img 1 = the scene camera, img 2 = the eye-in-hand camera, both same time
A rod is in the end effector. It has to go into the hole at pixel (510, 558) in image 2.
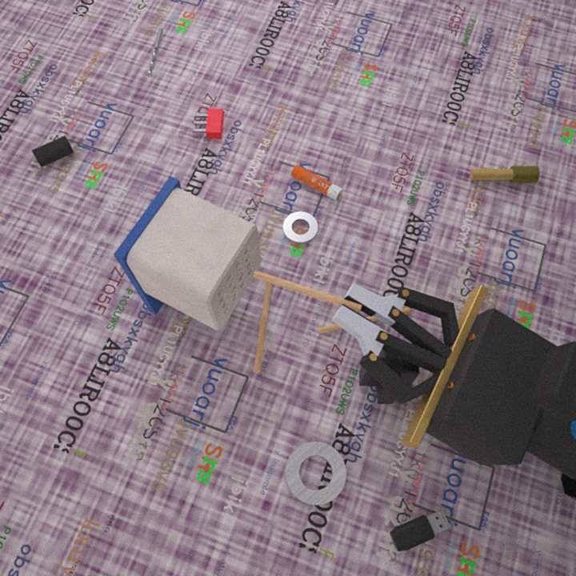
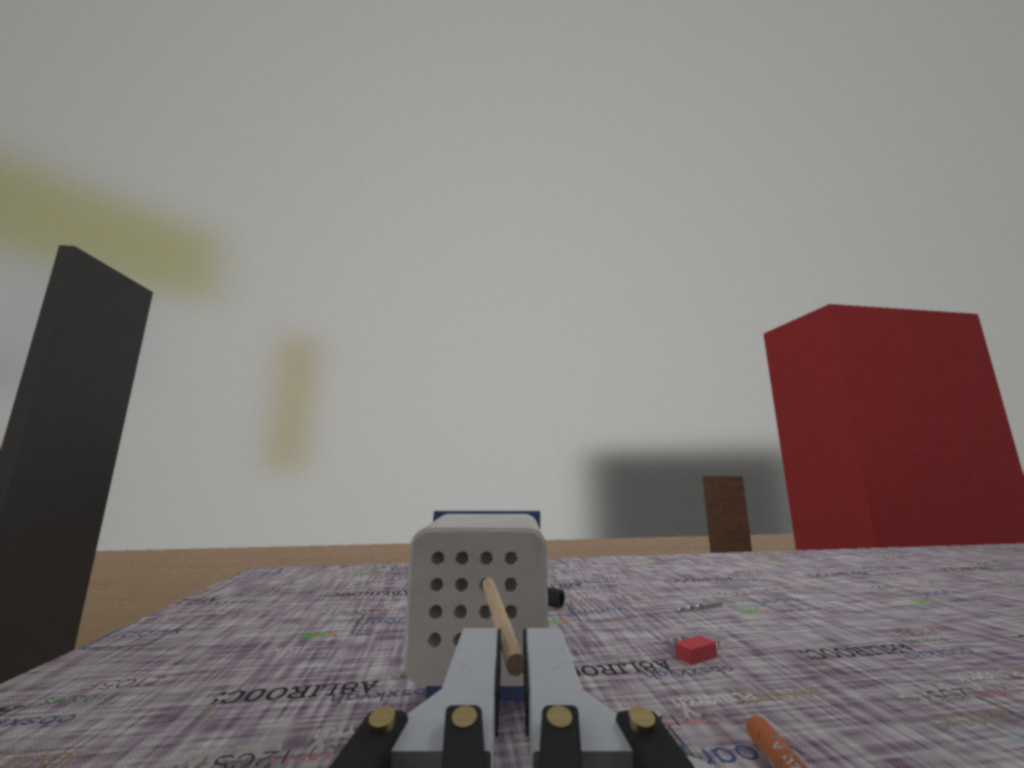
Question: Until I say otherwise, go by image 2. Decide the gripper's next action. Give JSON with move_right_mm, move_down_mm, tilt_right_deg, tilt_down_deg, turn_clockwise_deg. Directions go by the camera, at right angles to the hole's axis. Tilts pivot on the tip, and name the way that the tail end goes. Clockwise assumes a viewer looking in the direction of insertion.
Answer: {"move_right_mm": 9.2, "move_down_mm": -7.5, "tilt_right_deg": -9, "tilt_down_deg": 1, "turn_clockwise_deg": 0}
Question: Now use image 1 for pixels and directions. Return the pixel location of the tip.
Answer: (254, 274)
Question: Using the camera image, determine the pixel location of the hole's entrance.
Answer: (247, 250)
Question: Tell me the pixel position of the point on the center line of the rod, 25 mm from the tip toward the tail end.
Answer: (291, 286)
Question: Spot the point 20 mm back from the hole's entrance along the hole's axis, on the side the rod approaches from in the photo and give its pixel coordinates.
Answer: (274, 264)
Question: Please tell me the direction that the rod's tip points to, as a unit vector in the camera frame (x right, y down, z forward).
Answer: [-0.94, -0.31, 0.14]
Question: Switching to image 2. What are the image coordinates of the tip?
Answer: (488, 583)
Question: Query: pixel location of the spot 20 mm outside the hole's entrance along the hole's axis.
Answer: (510, 569)
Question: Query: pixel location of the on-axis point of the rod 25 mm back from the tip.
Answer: (494, 603)
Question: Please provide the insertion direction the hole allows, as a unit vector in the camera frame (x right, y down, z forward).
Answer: [0.00, 0.22, 0.98]
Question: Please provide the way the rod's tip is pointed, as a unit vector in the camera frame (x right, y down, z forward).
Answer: [-0.15, 0.23, 0.96]
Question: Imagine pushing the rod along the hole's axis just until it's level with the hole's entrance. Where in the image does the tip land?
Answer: (489, 577)
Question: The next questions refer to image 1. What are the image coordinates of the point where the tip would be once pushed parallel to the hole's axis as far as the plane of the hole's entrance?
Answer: (240, 267)
